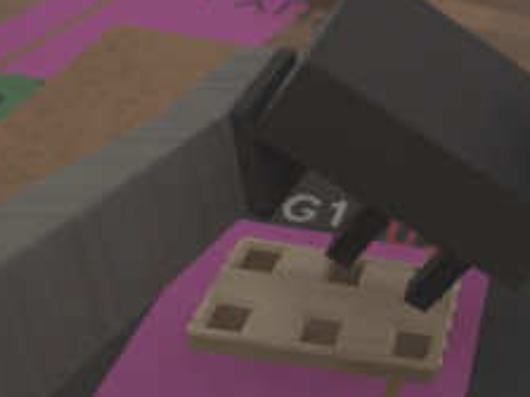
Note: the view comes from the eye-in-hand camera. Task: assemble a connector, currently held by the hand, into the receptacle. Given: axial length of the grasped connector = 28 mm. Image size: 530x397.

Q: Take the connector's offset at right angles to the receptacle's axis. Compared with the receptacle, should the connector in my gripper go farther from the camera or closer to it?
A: It should go closer to the camera.

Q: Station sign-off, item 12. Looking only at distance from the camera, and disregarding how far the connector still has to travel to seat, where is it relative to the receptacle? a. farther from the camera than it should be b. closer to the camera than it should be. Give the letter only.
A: a

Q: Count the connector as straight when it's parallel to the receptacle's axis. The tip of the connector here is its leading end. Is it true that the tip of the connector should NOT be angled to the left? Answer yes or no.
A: yes

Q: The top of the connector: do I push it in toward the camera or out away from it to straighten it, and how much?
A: Out away from the camera, 12.0 degrees

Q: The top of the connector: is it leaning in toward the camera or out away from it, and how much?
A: In toward the camera, 12.0 degrees

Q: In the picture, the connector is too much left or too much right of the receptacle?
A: Too much right

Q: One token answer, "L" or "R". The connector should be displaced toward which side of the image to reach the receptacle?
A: L

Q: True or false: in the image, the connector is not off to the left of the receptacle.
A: True
